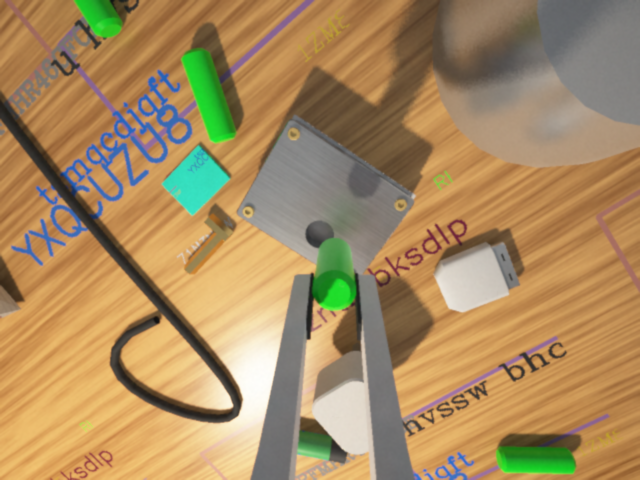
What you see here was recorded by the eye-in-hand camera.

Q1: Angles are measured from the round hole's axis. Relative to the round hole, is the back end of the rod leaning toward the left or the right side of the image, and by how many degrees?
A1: Toward the right side, 3.0 degrees
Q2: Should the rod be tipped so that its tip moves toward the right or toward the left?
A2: Its tip should move toward the right.
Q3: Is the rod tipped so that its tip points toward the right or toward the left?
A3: Its tip points toward the left.
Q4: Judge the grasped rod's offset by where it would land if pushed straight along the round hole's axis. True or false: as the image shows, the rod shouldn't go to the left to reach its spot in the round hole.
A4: False
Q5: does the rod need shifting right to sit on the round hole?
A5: no
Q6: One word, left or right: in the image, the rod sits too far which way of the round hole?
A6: right
